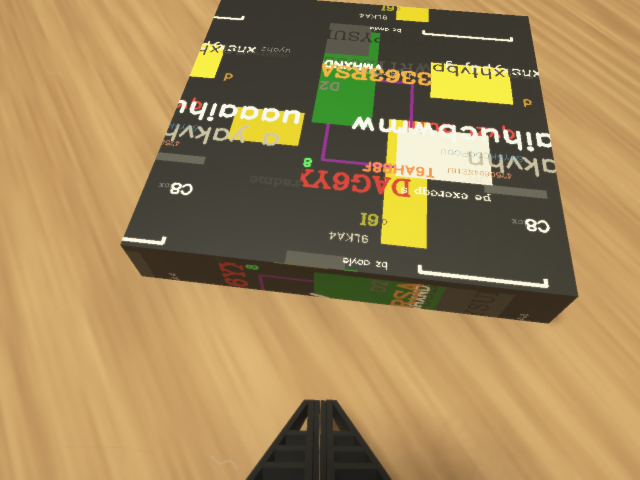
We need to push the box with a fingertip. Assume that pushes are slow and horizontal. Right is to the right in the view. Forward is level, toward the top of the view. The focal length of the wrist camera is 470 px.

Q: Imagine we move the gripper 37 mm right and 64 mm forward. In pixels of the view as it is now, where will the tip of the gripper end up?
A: [423, 221]

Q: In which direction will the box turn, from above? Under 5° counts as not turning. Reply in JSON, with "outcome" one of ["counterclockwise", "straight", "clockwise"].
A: {"outcome": "counterclockwise"}

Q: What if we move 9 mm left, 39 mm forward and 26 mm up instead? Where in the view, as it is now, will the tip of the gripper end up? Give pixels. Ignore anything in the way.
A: [288, 241]
